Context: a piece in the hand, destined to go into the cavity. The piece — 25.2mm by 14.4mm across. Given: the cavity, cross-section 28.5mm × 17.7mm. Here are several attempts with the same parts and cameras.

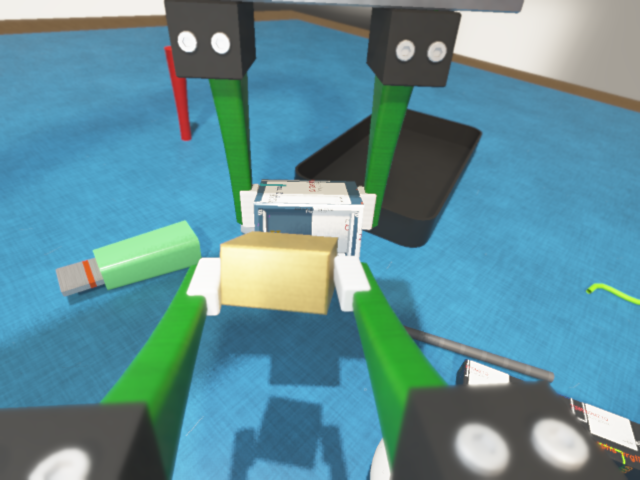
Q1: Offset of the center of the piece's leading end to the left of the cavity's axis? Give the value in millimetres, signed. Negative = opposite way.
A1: 4.3
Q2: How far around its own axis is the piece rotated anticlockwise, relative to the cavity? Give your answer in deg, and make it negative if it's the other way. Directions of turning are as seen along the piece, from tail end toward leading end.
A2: 0
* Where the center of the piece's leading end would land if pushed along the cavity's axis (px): [295, 234]

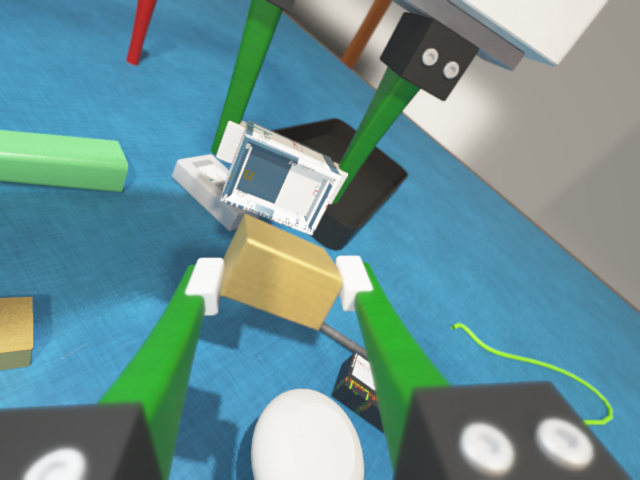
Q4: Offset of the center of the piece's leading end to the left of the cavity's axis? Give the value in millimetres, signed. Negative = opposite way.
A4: 4.1
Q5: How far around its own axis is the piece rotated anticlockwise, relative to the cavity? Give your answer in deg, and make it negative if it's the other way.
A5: -4
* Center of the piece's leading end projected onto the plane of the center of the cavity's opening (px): [272, 212]
